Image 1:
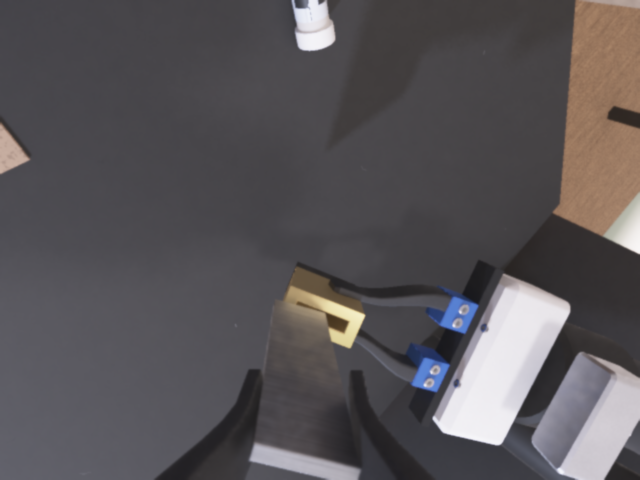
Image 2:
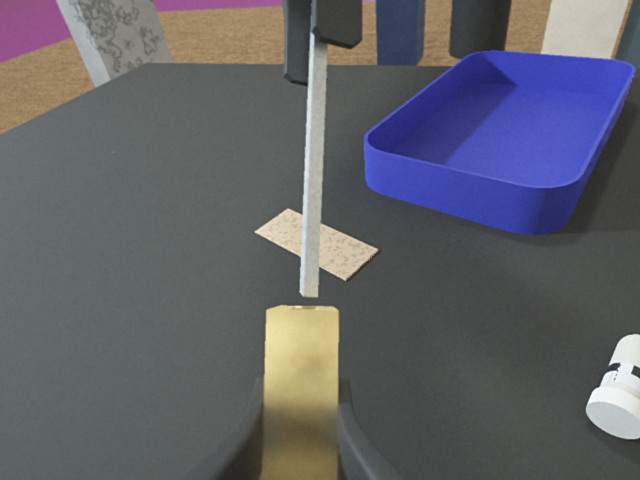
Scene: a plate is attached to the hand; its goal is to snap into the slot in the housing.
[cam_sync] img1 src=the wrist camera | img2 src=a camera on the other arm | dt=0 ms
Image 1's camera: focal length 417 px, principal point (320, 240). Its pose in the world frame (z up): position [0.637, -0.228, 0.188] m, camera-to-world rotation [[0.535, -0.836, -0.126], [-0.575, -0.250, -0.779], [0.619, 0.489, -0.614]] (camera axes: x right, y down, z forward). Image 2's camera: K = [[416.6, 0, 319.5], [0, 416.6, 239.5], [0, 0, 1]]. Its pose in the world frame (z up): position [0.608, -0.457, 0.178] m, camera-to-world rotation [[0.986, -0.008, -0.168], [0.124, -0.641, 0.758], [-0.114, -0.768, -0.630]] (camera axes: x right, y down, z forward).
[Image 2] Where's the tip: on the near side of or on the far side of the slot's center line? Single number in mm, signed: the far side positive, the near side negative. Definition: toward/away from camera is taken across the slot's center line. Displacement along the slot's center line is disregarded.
10.5
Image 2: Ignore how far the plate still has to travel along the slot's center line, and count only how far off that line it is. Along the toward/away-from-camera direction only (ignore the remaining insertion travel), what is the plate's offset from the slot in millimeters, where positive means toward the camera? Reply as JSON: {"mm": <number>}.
{"mm": -10.5}
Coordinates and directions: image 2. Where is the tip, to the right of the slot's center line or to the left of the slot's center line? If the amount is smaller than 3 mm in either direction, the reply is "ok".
ok
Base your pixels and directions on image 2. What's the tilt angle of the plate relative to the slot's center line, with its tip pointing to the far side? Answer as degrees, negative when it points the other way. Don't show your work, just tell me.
4
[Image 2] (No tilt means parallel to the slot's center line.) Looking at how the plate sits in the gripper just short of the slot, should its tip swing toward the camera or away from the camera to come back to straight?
Its tip should swing 4° toward the camera.
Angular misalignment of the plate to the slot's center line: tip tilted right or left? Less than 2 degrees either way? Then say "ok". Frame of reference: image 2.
ok
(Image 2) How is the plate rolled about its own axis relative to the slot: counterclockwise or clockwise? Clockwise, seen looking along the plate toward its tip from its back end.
Counterclockwise
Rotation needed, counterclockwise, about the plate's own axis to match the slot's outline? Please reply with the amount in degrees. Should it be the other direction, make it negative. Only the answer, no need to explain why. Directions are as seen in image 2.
-5
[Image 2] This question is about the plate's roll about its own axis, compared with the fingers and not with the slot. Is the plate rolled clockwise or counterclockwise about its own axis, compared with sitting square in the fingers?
Clockwise
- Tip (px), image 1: (299, 310)
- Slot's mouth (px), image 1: (320, 317)
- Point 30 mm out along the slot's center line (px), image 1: (320, 343)
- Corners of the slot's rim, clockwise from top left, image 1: (297, 301), (349, 321), (343, 333), (292, 313)
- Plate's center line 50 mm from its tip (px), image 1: (301, 359)
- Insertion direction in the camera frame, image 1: [0.00, -0.15, 0.99]
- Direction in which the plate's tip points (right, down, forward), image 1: [-0.06, -0.15, 0.99]
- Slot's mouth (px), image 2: (304, 307)
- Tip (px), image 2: (307, 294)
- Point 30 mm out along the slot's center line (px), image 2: (306, 201)
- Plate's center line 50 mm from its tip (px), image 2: (314, 133)
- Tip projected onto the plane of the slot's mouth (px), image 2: (307, 306)
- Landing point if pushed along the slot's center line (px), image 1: (299, 307)
